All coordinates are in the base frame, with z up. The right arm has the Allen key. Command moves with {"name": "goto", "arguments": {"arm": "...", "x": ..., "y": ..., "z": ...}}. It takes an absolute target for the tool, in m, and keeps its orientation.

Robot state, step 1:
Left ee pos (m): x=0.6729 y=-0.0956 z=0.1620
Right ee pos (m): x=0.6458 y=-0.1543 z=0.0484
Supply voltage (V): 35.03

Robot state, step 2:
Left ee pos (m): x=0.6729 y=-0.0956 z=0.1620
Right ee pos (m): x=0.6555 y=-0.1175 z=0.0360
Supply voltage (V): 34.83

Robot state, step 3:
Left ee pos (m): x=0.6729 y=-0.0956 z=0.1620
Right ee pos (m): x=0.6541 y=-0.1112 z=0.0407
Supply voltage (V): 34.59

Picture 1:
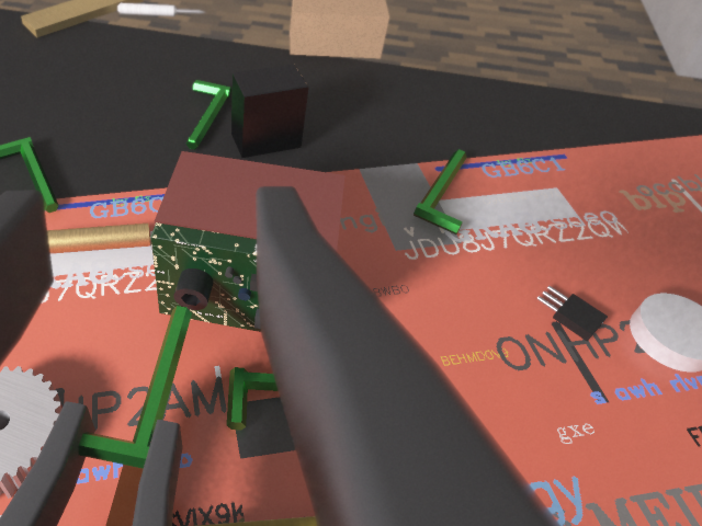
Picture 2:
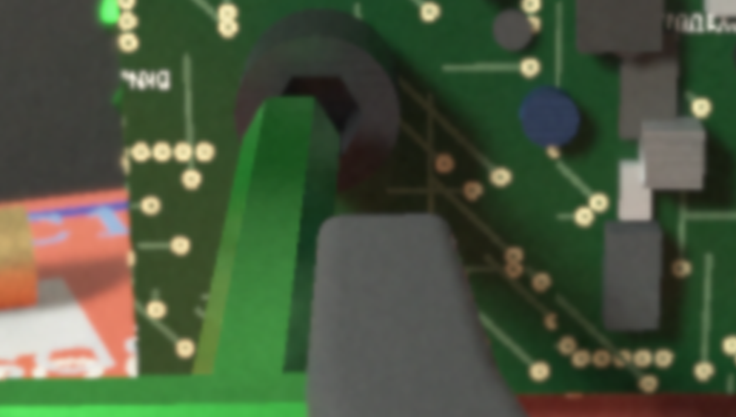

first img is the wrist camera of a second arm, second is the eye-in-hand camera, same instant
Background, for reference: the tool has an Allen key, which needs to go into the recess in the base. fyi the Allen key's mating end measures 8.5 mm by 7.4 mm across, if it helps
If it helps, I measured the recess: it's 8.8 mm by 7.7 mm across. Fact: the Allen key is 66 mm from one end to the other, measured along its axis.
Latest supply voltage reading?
34.59 V
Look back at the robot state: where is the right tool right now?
x=0.6541 y=-0.1112 z=0.0407
